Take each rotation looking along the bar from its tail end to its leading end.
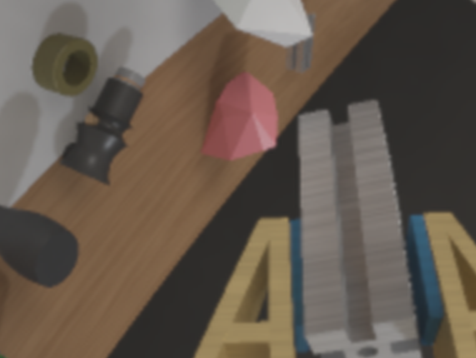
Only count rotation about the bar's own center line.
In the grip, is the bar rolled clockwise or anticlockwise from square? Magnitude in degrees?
anticlockwise, 14°
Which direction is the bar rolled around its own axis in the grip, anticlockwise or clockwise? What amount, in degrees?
anticlockwise, 14°
